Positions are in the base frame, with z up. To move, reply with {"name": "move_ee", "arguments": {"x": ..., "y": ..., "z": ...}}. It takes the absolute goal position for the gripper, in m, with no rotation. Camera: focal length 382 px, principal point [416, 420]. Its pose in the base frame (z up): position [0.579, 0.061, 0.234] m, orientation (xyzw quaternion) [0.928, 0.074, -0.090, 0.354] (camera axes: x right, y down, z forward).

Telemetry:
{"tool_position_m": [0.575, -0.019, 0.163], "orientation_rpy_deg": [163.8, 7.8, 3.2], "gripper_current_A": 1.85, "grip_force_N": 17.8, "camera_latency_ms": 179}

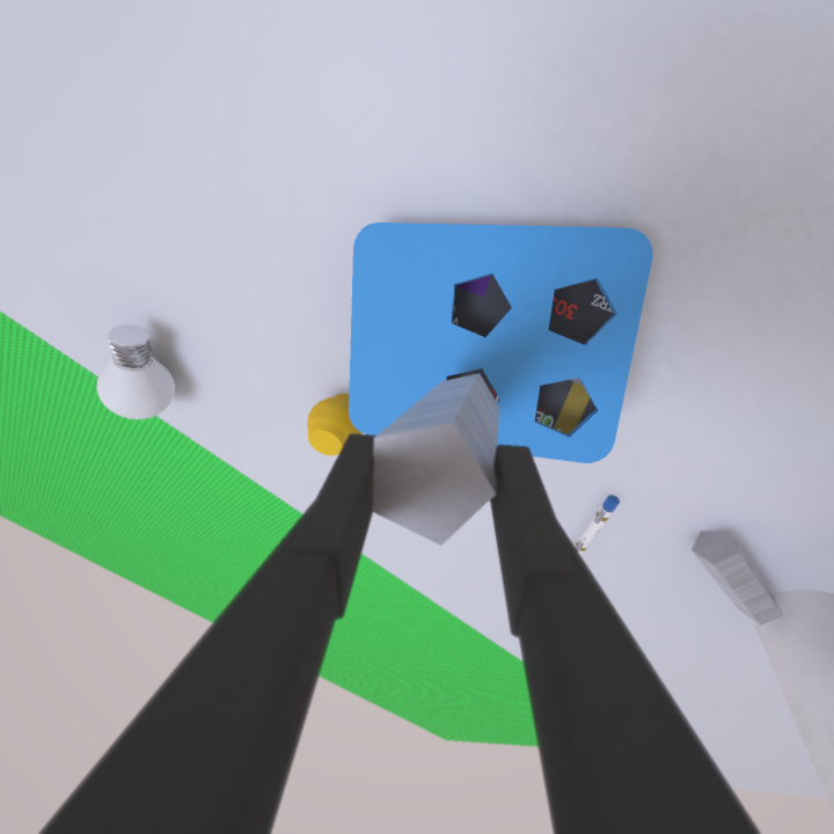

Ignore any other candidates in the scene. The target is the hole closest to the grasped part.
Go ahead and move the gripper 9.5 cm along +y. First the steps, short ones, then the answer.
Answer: Now at [0.575, -0.019, 0.163]
Move by [0.000, 0.095, 0.000]
x: 0.575 + 0.000 = 0.575
y: -0.019 + 0.095 = 0.076
z: 0.163 + 0.000 = 0.163
Answer: {"name": "move_ee", "arguments": {"x": 0.575, "y": 0.076, "z": 0.163}}
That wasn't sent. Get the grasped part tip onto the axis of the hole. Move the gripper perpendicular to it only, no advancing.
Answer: {"name": "move_ee", "arguments": {"x": 0.575, "y": -0.019, "z": 0.163}}
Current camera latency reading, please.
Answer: 179 ms
